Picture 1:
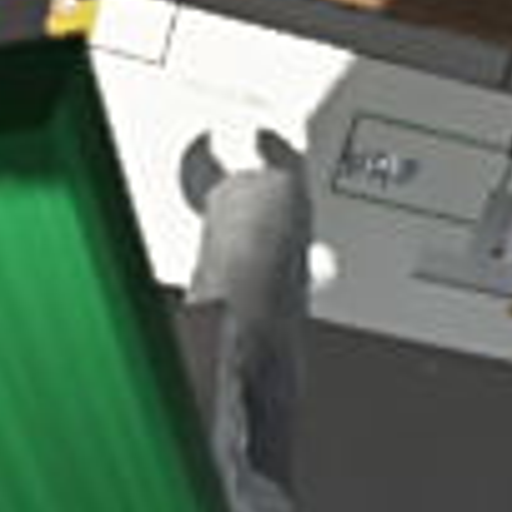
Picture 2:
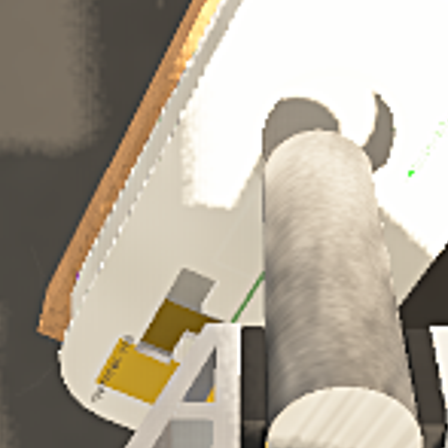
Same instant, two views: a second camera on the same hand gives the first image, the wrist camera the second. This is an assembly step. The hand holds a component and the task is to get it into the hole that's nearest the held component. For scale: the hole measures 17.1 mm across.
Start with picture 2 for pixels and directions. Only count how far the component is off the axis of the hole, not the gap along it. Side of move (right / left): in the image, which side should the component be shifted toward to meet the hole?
Right

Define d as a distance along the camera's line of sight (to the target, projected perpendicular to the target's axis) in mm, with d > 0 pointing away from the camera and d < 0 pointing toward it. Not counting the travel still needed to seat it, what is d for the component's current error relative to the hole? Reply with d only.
2.1
